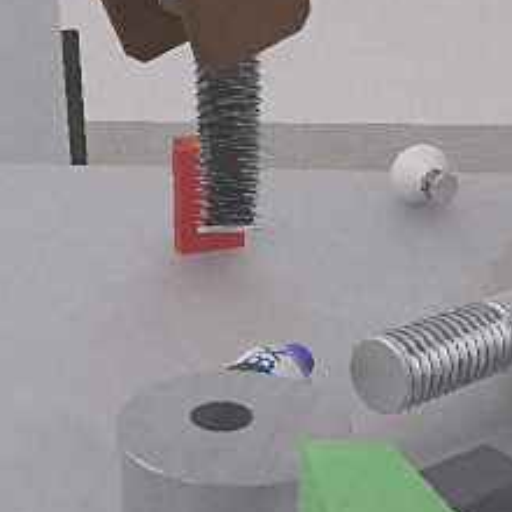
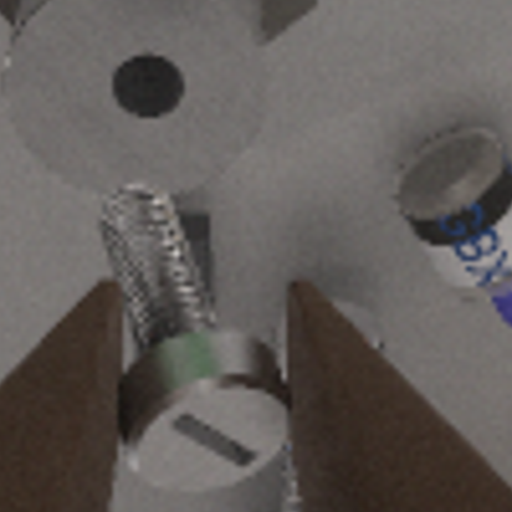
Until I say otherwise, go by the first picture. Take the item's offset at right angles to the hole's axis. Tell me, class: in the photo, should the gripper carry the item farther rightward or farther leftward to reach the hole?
It should carry it farther leftward.
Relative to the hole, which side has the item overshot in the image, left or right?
Right
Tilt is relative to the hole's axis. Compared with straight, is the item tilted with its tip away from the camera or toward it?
It's tilted with its tip toward the camera.
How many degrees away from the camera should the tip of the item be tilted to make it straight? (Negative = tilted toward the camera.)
17°
